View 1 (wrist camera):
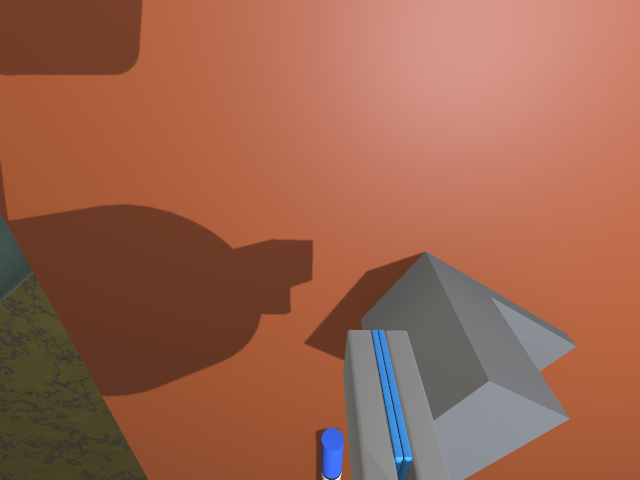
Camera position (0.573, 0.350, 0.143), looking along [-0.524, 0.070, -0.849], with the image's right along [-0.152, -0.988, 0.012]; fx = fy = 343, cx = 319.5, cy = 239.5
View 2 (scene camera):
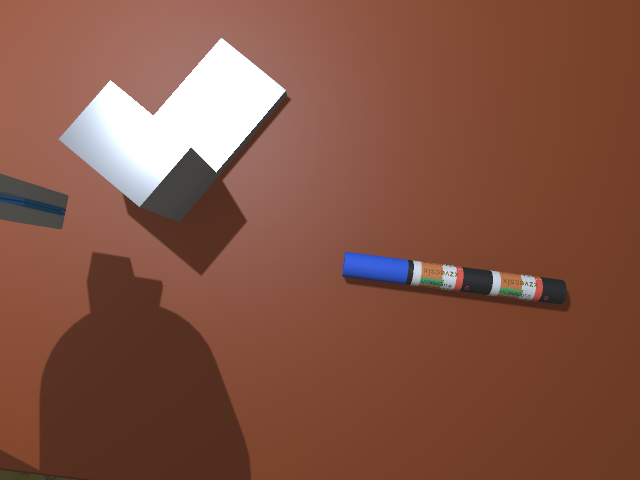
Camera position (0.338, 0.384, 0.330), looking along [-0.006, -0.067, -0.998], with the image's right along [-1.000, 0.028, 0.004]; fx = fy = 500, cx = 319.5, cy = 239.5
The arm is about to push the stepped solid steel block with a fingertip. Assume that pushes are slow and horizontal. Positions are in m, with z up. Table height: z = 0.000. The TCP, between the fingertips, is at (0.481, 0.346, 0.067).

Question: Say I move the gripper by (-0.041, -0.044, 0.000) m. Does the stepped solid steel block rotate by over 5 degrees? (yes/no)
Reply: yes

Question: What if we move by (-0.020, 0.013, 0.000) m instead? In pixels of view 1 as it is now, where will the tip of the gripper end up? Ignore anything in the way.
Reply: (340, 394)

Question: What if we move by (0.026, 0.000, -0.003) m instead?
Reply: (365, 287)

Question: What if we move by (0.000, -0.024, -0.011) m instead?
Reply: (436, 320)

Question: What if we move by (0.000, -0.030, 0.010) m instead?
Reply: (480, 368)

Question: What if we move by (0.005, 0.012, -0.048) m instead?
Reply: (329, 260)

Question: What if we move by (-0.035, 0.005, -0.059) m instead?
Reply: (353, 307)

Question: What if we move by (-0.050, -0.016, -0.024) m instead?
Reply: (408, 378)

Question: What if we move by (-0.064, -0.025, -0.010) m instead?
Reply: (436, 425)
